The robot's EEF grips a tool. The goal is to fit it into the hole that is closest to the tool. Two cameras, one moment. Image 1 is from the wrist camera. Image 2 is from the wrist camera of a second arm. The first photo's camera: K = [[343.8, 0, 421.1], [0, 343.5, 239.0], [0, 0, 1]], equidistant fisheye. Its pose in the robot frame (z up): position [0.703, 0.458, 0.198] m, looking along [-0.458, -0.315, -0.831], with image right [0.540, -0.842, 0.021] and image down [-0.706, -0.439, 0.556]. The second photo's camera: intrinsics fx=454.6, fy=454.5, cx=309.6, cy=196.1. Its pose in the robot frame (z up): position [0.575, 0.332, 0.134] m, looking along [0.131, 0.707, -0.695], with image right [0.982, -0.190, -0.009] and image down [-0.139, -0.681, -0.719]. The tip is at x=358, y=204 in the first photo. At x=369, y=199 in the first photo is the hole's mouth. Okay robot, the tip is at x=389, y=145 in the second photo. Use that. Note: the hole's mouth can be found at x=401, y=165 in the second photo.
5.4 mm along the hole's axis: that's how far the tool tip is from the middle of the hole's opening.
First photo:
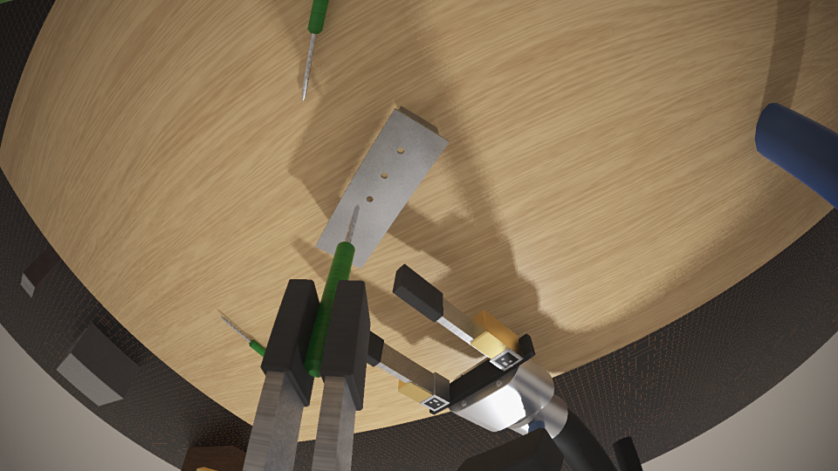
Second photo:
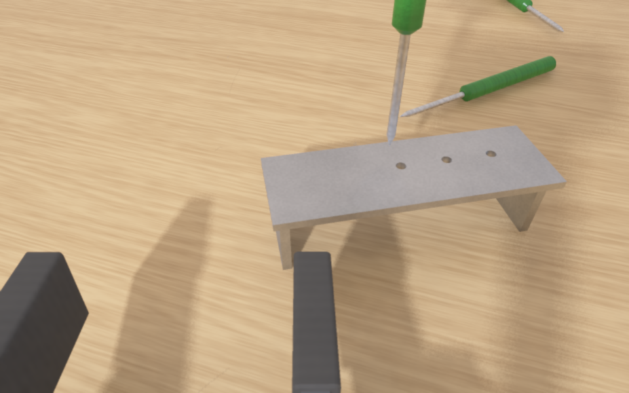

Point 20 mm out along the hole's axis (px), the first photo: x=365, y=219
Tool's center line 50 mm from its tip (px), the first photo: x=341, y=267
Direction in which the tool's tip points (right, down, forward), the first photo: [-0.02, -0.56, 0.83]
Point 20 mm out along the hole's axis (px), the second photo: x=410, y=112
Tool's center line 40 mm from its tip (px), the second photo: x=407, y=18
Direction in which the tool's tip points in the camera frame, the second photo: [0.01, 0.72, 0.70]
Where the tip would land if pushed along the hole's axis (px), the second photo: x=387, y=158
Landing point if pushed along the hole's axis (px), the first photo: x=359, y=199
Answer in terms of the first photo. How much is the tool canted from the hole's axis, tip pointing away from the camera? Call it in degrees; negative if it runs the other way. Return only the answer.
0
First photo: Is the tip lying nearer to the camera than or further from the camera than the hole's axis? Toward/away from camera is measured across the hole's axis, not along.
Further
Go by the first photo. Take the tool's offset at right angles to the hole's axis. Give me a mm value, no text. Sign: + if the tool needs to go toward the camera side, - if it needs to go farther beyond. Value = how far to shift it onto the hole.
2
